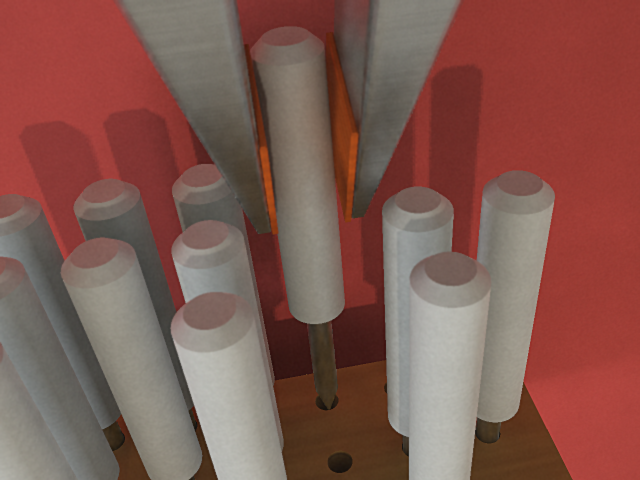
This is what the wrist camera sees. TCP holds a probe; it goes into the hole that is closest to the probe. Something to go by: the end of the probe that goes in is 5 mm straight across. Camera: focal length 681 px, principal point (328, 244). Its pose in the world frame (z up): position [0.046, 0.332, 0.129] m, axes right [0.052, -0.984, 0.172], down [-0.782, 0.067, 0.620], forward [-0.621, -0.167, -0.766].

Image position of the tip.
(329, 408)

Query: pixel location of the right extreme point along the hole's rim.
(338, 399)

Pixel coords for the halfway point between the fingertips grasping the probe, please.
(302, 182)

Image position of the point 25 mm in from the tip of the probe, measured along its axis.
(320, 332)

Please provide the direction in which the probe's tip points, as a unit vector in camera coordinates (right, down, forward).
[0.07, 0.77, 0.64]

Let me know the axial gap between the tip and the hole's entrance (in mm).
1.3

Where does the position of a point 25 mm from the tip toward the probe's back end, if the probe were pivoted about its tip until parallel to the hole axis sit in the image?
(320, 332)

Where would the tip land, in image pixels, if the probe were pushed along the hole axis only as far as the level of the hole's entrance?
(329, 411)

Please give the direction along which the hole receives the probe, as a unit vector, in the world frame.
[-0.99, -0.13, 0.00]

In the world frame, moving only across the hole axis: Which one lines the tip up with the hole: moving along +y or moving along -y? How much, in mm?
0.1 mm +y

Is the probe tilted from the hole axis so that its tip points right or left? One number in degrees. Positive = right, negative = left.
0

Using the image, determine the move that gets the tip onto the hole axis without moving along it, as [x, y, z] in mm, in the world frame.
[0.0, 0.1, -3.1]

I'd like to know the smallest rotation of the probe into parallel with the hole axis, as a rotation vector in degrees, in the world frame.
[0, 0, 0]

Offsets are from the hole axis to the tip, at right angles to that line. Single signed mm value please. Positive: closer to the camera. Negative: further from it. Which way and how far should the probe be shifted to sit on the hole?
-3.1

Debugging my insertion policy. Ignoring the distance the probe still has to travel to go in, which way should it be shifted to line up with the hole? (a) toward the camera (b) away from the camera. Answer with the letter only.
b
